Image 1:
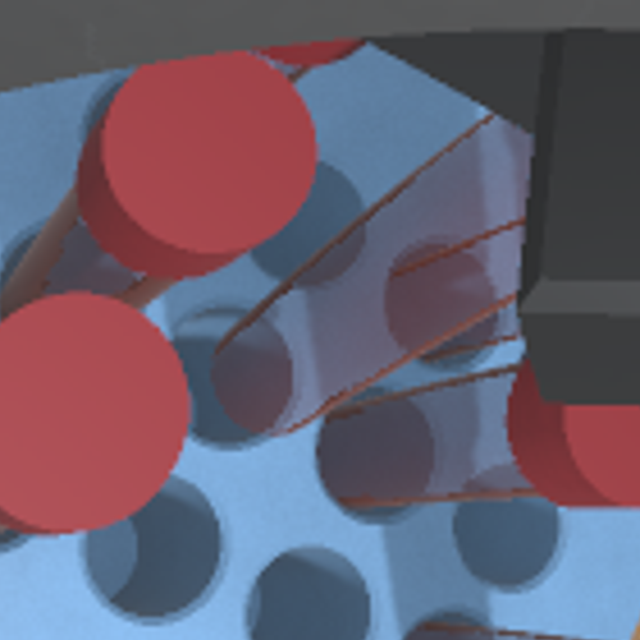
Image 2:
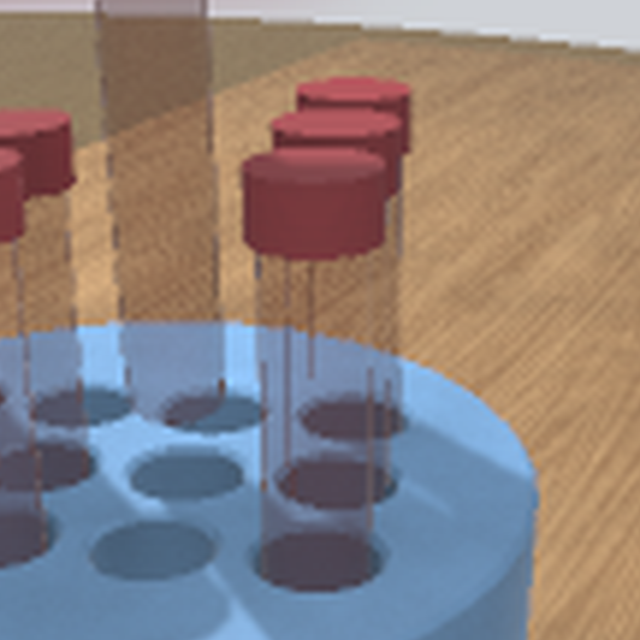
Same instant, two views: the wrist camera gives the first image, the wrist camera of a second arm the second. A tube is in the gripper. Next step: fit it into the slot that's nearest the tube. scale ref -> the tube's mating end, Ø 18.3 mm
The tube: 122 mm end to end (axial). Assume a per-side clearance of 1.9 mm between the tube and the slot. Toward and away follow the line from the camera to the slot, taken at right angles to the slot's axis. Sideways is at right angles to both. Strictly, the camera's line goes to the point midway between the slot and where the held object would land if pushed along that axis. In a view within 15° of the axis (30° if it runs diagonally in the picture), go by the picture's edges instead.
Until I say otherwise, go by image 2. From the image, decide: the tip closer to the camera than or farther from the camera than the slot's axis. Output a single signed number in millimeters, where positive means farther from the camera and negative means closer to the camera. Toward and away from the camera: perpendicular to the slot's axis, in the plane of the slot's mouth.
2.4
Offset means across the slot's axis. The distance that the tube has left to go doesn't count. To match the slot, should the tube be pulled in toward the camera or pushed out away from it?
Pulled in
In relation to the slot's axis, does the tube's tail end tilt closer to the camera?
Yes
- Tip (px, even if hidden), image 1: x=267, y=378
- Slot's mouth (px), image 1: x=231, y=373
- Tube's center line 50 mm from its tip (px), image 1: x=449, y=246
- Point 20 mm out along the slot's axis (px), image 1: x=278, y=353
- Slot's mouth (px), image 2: x=186, y=471
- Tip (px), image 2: x=175, y=400
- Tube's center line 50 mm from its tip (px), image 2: x=160, y=156
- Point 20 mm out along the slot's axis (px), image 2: x=181, y=373
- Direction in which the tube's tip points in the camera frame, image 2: [0.04, 0.77, 0.64]
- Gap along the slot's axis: 13.6 mm
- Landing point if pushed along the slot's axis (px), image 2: x=179, y=465
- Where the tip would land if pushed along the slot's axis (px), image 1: x=236, y=390
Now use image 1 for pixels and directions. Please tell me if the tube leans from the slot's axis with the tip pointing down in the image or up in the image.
Down
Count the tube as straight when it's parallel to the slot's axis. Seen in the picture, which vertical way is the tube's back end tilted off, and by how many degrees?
Up, 8°
